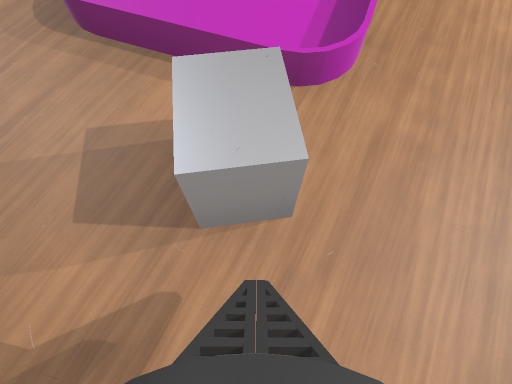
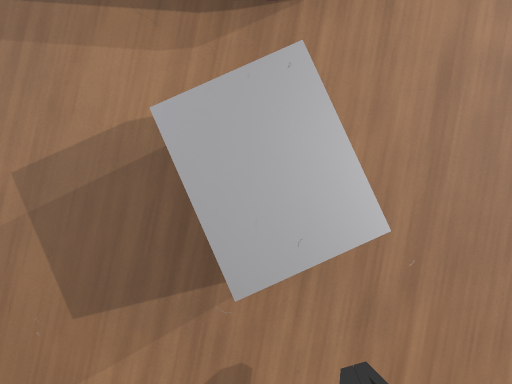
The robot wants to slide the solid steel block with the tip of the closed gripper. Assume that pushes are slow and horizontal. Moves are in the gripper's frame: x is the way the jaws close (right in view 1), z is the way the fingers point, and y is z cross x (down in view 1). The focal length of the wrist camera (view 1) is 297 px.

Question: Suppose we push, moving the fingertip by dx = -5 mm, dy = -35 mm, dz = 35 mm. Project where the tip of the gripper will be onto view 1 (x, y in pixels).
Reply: (247, 179)

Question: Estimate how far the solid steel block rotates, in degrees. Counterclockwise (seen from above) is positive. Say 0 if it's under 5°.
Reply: 0

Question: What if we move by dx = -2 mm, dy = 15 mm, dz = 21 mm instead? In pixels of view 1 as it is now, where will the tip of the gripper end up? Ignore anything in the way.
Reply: (251, 284)
